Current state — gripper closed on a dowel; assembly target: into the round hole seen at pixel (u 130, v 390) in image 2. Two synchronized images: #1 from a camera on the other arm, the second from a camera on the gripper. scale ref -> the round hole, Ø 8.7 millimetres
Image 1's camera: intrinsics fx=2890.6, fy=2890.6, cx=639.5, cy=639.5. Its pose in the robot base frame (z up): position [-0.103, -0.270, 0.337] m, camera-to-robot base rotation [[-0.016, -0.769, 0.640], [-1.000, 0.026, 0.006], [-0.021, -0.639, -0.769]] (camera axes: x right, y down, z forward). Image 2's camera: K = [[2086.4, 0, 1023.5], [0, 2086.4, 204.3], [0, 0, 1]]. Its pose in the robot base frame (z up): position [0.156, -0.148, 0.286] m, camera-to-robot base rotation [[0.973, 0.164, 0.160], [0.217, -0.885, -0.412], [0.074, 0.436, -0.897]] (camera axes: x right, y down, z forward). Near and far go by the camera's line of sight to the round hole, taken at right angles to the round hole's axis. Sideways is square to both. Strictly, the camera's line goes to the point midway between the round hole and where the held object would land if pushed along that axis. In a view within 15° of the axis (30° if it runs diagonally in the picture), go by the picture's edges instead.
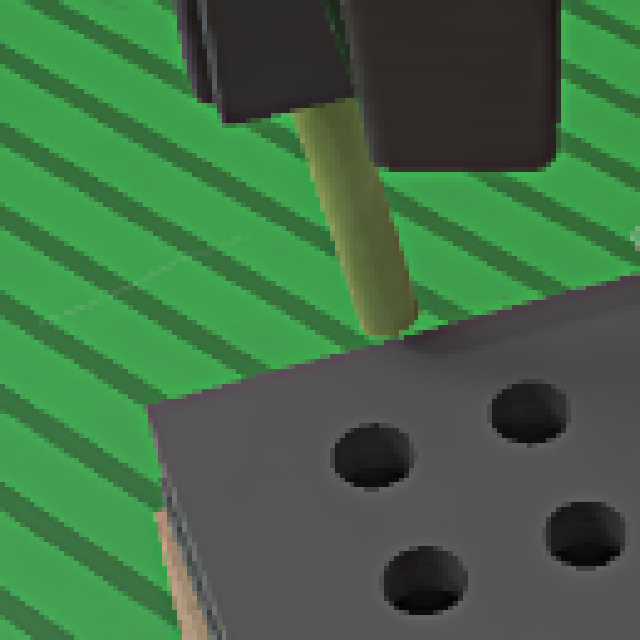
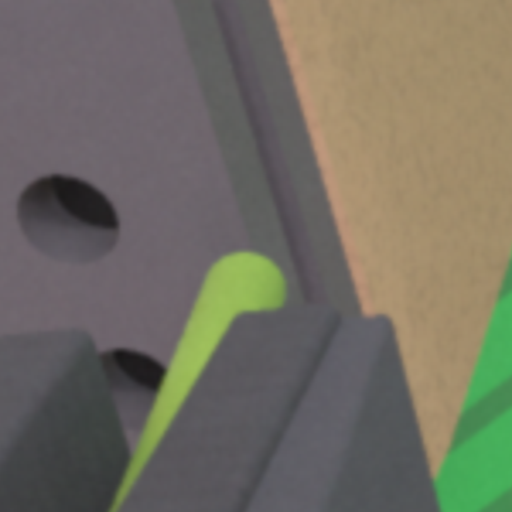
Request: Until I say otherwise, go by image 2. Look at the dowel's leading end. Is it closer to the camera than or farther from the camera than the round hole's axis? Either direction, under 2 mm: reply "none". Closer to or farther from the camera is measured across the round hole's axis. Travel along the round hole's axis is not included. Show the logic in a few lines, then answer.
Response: Image 2: tip at (246, 286), round hole at (130, 390)
Image 1: tip at (391, 321), round hole at (530, 412)
Let g be the gap along the axis, d the offset away from image 2's camera, and s the offset to the right in image 2
s ≈ 3.0 mm
In image 2 it looks -12.3 mm out along the axis: 0.62 g + 0.79 d - 0.01 s = -12.3
In image 1 it looks 10.2 mm out along the axis: 0.65 g - 0.36 d + 0.67 s = 10.2
Solving: g = 2.8 mm, d = -17.7 mm
So: closer
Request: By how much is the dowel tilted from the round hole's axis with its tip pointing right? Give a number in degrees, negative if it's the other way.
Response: -5
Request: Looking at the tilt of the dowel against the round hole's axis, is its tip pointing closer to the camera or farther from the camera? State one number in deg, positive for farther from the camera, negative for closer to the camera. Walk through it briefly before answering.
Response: If it were straight, the dowel would be seen about 35° from end-on
It's seen about 21° from end-on
Its back end leans 35 - 21 = 14° closer to the camera, so its tip points farther from the camera
So: +14
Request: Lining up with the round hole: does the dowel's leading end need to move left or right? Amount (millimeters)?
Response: left, 3.0 mm
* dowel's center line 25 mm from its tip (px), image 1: (330, 126)
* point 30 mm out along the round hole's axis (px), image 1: (522, 211)
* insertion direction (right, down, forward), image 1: [0.00, 0.59, 0.81]
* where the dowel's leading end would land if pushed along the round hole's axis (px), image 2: (256, 271)
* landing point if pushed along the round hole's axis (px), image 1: (393, 339)
